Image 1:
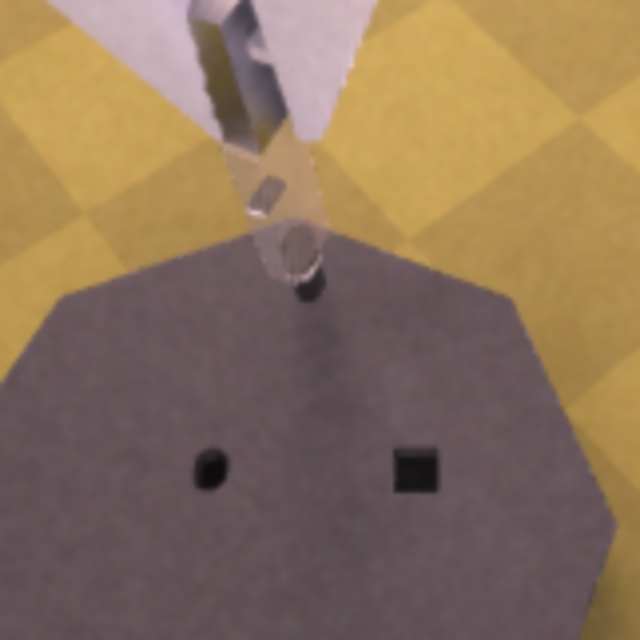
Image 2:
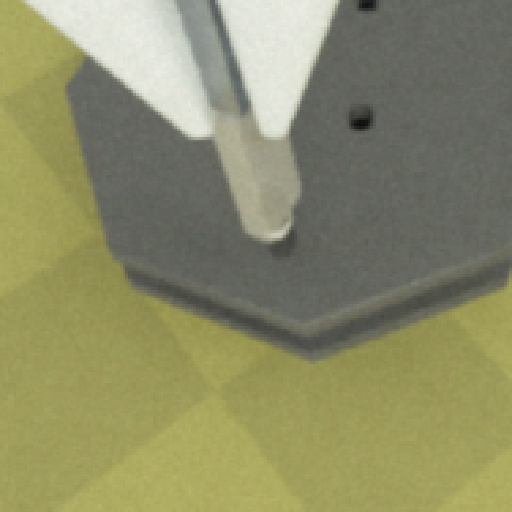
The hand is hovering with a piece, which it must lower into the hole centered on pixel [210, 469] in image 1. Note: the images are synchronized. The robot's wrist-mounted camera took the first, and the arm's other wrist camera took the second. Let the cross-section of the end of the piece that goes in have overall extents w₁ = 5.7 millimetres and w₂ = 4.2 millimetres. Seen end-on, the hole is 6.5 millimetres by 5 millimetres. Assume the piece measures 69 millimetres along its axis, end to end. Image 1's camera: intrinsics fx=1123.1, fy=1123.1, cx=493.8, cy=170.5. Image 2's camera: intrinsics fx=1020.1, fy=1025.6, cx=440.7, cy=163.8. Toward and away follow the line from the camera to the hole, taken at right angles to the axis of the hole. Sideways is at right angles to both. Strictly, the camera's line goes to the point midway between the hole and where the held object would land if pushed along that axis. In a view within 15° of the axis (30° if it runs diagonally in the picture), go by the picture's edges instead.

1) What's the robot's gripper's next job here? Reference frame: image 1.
Turn the piece 24° counterclockwise, as seen from its top. Shift the piece 23.5 mm left and 19.8 mm toward the camera. Then guide it straight in.

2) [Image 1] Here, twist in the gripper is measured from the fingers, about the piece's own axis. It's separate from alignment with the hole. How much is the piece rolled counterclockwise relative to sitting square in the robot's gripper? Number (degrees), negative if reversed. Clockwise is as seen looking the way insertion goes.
-24

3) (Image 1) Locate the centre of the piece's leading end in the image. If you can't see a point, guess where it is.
(310, 287)

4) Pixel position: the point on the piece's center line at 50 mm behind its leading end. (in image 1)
(252, 99)

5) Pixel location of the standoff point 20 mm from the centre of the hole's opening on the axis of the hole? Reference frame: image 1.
(179, 419)

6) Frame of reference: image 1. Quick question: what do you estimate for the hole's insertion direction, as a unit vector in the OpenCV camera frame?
[-0.01, 0.55, 0.84]

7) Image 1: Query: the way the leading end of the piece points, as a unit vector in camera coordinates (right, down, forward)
[0.00, 0.53, 0.85]

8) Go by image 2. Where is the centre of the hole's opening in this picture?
(360, 117)

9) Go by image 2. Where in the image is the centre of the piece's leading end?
(283, 245)

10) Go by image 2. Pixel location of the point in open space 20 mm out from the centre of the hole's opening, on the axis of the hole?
(351, 52)

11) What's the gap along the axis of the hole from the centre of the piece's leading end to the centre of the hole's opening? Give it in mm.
2.0 mm

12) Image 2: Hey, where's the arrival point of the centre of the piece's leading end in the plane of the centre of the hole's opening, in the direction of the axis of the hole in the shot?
(285, 251)

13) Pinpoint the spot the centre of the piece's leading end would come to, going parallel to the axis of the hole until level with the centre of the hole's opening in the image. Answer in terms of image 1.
(312, 293)

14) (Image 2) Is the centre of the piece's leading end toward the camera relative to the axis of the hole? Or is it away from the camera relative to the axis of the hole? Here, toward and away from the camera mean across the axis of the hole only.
toward

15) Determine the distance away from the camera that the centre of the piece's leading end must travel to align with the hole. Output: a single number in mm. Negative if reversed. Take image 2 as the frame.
+24.6

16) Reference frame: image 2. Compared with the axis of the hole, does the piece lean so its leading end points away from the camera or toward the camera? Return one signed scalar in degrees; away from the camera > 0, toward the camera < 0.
-1
